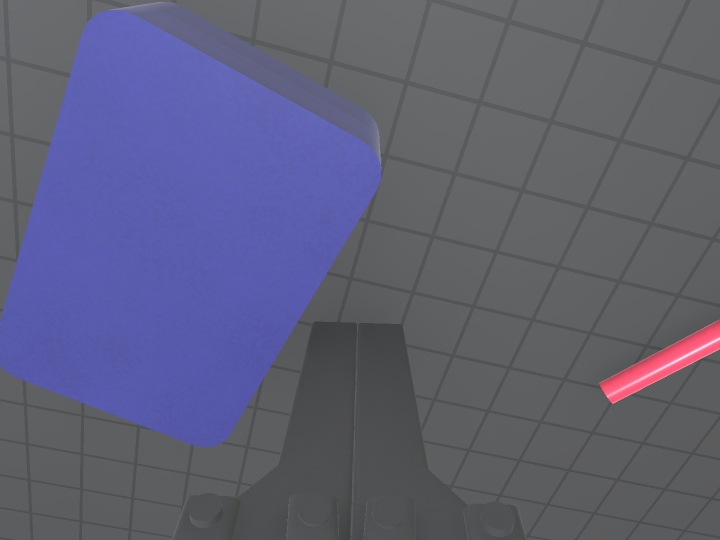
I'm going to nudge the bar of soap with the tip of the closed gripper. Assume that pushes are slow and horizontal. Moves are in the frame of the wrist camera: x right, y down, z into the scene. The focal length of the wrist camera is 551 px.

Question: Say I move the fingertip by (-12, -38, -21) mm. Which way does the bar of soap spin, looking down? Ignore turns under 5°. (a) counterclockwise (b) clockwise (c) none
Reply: a

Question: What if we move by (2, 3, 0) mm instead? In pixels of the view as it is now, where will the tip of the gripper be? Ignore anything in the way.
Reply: (362, 379)

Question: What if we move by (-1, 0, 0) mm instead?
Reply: (350, 365)

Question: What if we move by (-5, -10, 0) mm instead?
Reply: (336, 319)
